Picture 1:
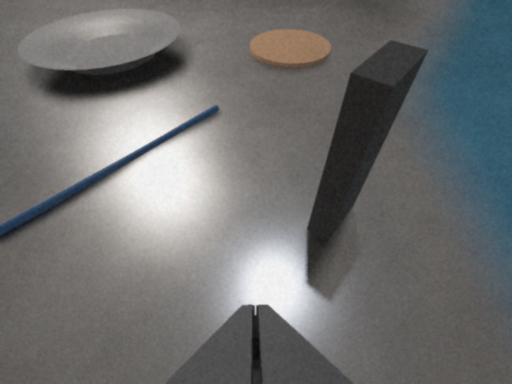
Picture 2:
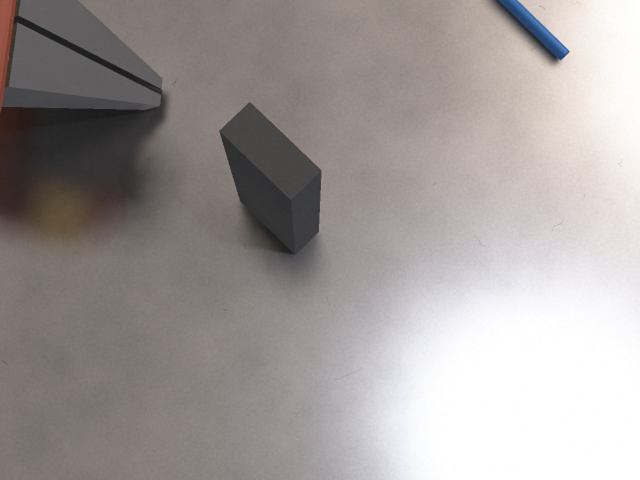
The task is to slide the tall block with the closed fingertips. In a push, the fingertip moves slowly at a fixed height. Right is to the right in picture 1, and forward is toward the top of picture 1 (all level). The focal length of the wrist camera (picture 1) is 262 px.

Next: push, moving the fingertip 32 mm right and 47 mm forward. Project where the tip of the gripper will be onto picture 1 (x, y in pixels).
(313, 223)

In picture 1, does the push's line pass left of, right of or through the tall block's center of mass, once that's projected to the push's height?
Left of it

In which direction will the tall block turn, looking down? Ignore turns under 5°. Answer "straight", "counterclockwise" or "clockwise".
clockwise
